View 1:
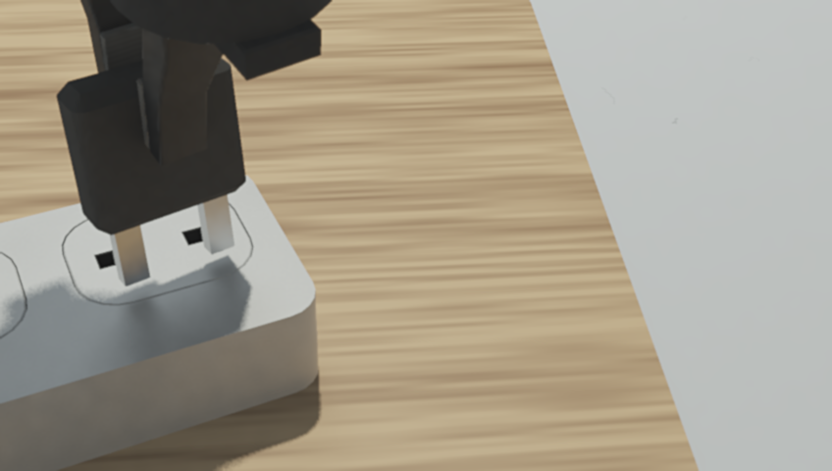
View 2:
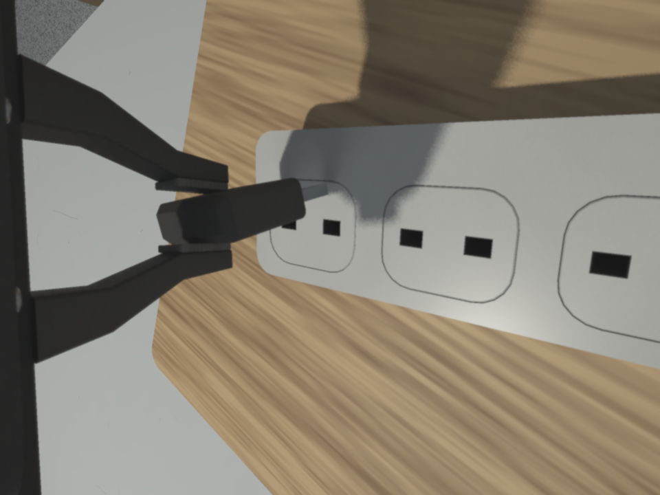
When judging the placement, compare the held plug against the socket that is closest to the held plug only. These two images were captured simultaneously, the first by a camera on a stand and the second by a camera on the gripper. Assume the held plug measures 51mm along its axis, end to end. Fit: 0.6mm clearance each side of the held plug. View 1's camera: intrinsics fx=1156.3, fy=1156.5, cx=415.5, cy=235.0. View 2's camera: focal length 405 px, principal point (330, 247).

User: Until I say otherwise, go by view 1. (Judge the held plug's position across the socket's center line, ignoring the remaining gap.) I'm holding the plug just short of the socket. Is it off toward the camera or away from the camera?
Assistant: It's off toward the camera.
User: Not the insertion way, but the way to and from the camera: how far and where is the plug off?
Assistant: 12 mm too close to the camera
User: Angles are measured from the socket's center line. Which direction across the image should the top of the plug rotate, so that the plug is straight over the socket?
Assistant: Right
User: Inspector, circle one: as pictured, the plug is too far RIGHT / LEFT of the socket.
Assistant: Right
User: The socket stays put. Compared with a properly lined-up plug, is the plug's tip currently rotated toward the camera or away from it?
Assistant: The tip is rotated 8° toward the camera.
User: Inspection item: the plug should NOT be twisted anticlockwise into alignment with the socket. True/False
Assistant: True
